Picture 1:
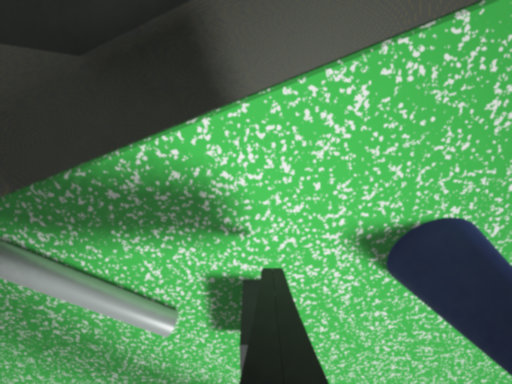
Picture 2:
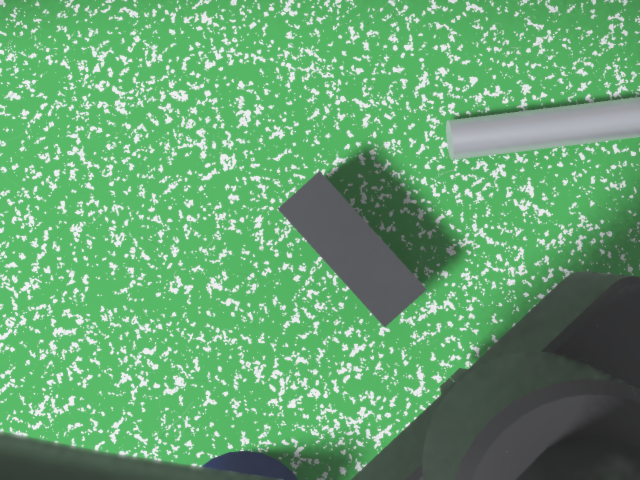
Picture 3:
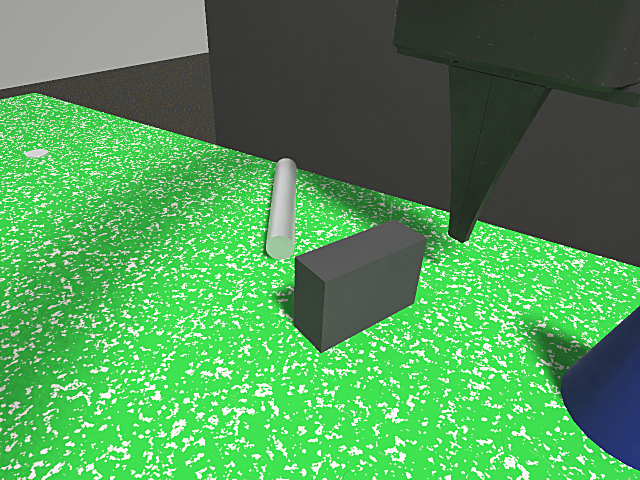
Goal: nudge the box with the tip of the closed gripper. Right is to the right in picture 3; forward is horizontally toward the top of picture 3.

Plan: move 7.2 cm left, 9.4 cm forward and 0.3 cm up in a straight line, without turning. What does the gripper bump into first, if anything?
Nothing
